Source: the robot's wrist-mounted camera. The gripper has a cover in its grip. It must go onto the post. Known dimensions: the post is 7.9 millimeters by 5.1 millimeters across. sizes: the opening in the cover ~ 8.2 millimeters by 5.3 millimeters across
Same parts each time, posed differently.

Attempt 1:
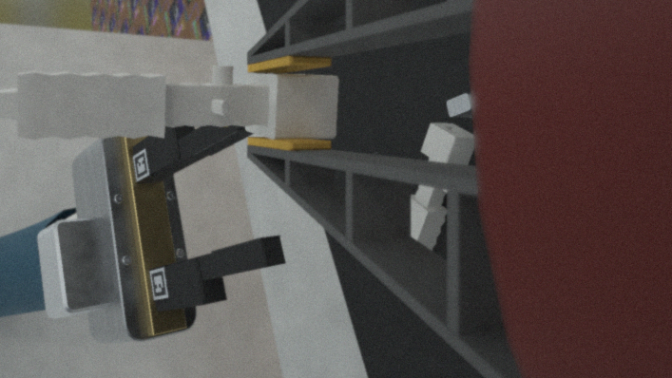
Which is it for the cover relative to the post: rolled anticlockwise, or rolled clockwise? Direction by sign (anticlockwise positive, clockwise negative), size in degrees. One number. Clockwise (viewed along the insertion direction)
-23
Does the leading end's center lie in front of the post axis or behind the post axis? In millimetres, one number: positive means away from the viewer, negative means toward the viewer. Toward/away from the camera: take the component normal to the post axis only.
-0.7
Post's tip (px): (458, 105)
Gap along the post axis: 48.0 mm

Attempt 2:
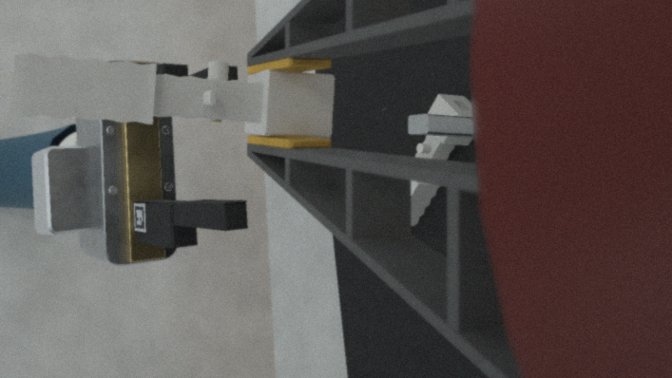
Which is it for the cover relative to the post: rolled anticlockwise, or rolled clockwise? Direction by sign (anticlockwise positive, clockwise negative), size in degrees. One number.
-4
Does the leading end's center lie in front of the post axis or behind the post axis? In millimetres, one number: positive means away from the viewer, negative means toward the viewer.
2.7
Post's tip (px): (418, 124)
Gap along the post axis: 28.1 mm

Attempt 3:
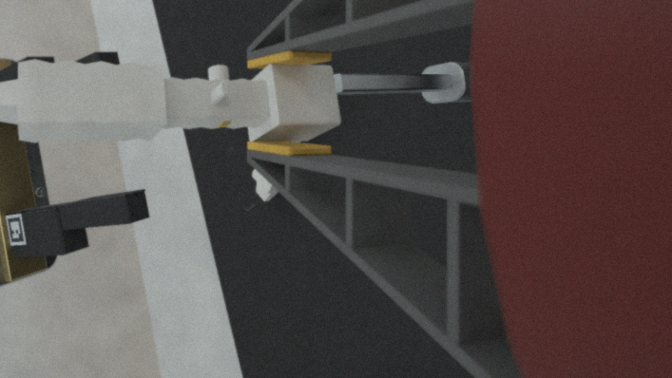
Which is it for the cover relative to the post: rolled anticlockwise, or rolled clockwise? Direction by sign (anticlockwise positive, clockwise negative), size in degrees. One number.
10
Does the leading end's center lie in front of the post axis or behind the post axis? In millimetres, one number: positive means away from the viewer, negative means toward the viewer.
-6.1
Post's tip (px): (330, 84)
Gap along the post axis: 11.9 mm

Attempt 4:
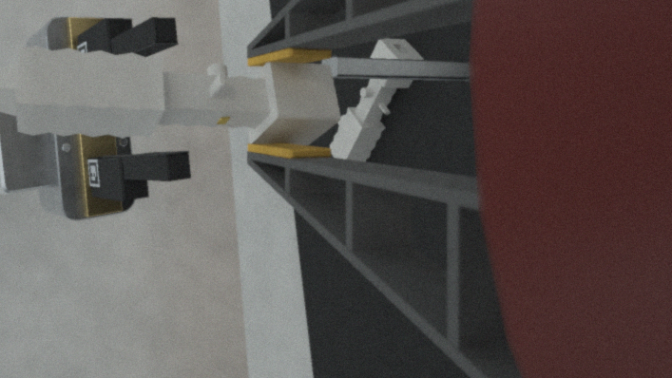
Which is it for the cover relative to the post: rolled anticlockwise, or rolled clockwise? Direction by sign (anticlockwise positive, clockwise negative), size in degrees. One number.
24
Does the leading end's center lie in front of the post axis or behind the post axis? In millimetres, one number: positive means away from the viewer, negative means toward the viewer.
-4.6
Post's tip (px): (329, 67)
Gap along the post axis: 5.6 mm

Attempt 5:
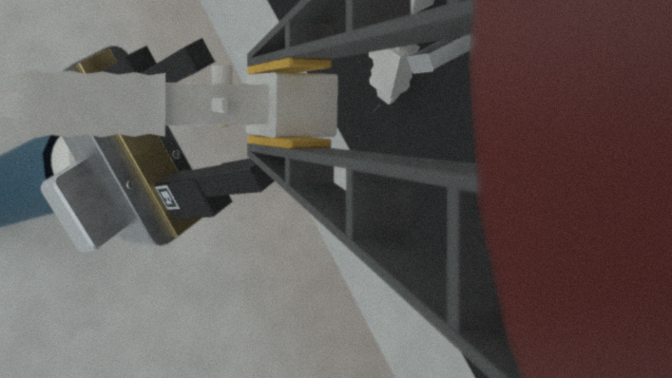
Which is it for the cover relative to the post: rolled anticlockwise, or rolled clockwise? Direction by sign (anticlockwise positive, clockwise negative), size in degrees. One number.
-2
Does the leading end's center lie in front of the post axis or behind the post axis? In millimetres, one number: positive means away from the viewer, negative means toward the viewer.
3.6
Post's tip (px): (420, 63)
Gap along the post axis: 31.0 mm

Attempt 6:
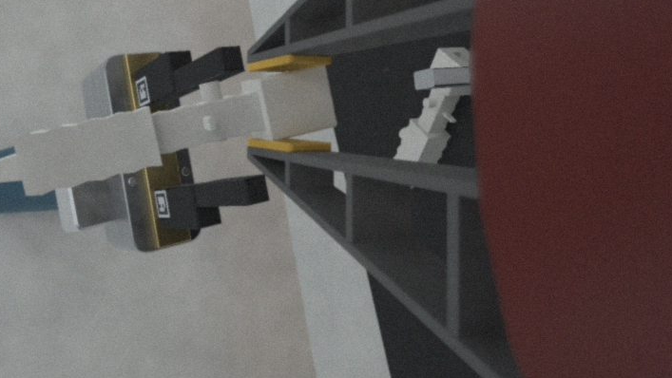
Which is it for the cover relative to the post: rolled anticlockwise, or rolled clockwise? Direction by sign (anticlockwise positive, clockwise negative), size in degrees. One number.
-4
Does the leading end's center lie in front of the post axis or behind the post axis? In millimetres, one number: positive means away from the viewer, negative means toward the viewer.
-2.5
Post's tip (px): (423, 79)
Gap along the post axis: 34.1 mm

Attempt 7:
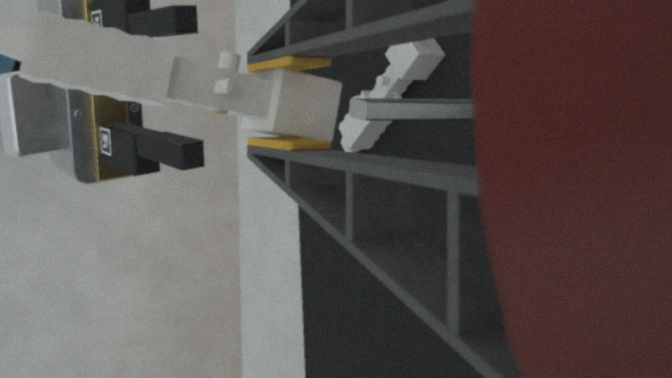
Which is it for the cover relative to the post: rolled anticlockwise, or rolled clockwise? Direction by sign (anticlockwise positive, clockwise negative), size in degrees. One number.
9
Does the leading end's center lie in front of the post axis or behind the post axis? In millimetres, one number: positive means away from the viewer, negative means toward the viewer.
-0.9
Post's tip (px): (357, 109)
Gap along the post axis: 12.7 mm

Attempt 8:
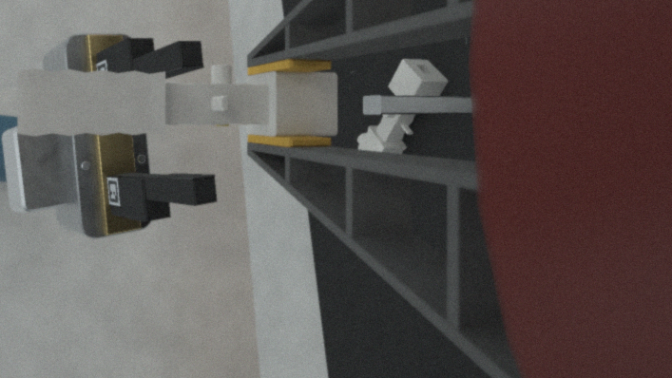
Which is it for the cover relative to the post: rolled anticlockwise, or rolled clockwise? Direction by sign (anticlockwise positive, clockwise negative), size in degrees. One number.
0
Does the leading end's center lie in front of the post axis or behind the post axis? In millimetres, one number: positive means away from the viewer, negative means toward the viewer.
0.0
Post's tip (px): (371, 105)
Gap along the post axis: 16.2 mm
